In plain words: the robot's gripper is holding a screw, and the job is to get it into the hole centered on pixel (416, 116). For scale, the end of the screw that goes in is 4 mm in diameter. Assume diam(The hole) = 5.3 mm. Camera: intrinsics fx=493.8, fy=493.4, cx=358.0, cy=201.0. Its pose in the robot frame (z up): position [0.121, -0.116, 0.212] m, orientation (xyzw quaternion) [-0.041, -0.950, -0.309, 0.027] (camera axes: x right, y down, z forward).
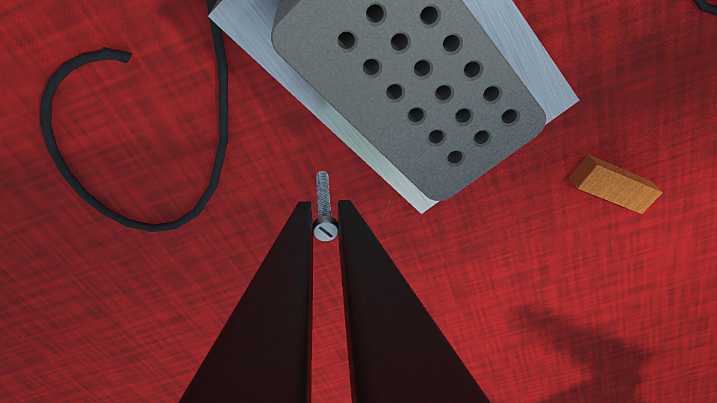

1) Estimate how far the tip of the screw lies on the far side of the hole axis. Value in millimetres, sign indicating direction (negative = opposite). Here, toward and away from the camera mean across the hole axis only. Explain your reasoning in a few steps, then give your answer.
Tip at (322, 175), hole at (416, 116)
Gap along the axis ≈ 6.9 mm
Pushed straight in, it lands at (321, 164)
Its miss has a component of 29.7 px to the far side
Scale that way ≈ 2.57 px/mm
Offset = 29.7 / 2.57 = 11.6 mm
Answer: +11.6

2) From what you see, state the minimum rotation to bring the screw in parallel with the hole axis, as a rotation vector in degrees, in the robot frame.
[-1, 1, 0]

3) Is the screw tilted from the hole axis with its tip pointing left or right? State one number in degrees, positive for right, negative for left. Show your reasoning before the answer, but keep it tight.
Tip at (322, 175)
30 mm back along its center line: (325, 230)
If it were straight, that would be at (323, 231)
The difference has a component of 2.2 px right
At about 3.45 px/mm, that's 2.2 / 3.45 = 0.6 mm
Its rear end leans asin(0.6 / 30) = 1° that way, so its tip points left
Answer: -1

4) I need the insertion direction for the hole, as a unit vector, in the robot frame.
[0.00, 0.00, -1.00]

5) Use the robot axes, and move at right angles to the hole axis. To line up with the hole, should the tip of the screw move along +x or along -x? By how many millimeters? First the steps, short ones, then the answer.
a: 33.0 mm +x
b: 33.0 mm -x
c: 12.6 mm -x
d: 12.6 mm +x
Move right ≈ 34.6 mm, along [-0.99, -0.11, 0.00]
Move to the far side ≈ -11.6 mm, along [-0.11, 0.99, 0.00]
x: 34.6 × -0.99 + -11.6 × -0.11 = -33.0 mm
Answer: b

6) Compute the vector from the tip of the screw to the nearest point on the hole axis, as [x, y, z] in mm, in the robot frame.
[-33.1, -15.4, 0.0]
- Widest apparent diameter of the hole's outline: 16 px
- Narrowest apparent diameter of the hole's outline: 14 px
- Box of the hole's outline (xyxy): [408, 108, 424, 123]
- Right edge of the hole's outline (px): (424, 114)
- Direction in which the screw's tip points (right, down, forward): [-0.09, -0.57, 0.82]
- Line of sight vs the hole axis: 28°
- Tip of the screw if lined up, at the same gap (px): (419, 125)
